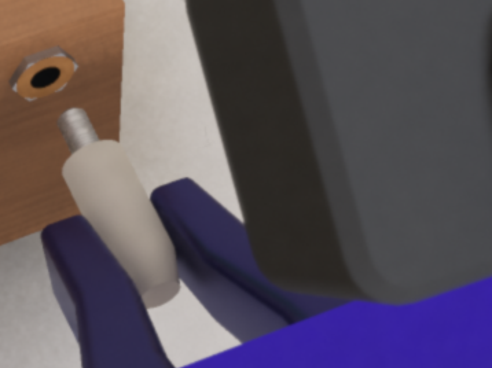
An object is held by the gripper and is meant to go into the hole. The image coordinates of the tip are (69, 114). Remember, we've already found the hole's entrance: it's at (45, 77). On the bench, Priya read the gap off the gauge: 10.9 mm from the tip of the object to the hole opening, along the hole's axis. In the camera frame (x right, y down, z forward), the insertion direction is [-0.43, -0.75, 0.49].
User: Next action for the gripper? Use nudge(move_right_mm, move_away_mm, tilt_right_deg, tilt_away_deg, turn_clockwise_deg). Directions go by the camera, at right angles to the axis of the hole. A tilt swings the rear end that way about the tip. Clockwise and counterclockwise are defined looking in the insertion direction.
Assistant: nudge(-0.7, 2.1, 1, 2, 0)
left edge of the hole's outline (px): (30, 85)
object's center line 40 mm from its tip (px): (159, 293)
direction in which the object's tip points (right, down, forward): [-0.41, -0.75, 0.52]
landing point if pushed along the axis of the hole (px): (45, 70)
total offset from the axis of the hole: 2.2 mm
